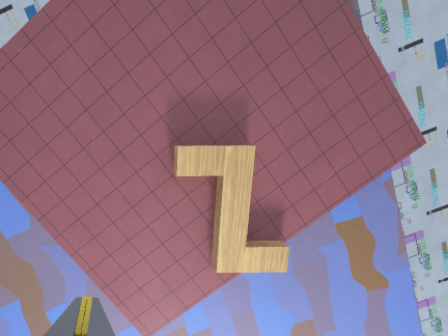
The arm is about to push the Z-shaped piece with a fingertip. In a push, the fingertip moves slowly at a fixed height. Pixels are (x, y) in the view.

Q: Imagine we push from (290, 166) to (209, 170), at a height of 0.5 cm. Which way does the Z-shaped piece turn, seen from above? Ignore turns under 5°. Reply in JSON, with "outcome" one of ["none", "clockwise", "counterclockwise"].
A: {"outcome": "counterclockwise"}
